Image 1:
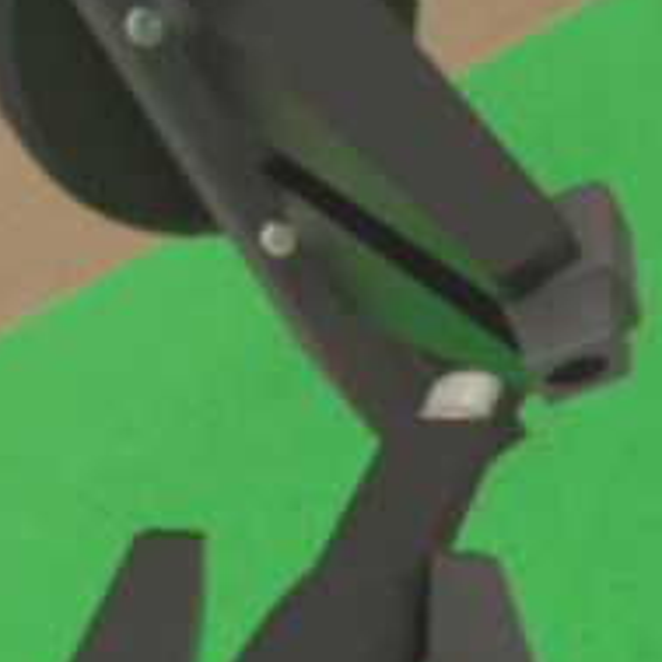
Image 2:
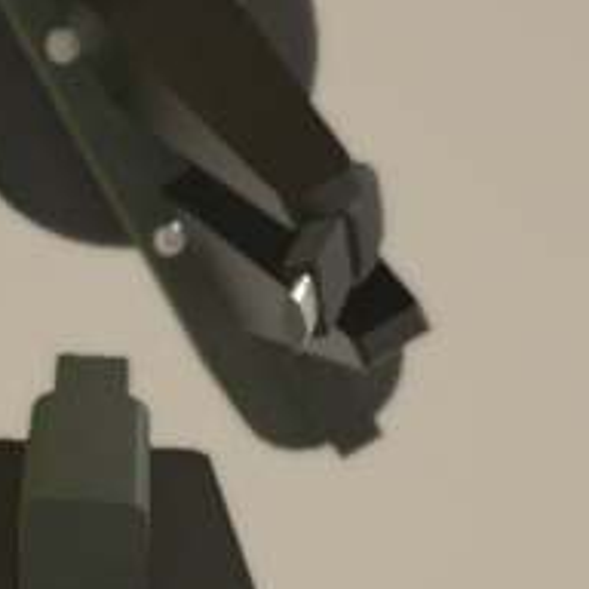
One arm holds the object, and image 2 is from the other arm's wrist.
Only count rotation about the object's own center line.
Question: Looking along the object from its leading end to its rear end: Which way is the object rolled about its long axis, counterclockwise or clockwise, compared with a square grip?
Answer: Clockwise
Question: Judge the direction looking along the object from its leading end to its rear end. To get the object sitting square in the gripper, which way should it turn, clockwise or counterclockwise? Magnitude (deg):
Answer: Counterclockwise, 14°
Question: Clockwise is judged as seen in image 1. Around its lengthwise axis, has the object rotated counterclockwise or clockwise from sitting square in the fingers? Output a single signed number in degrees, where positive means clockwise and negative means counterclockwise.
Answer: -14
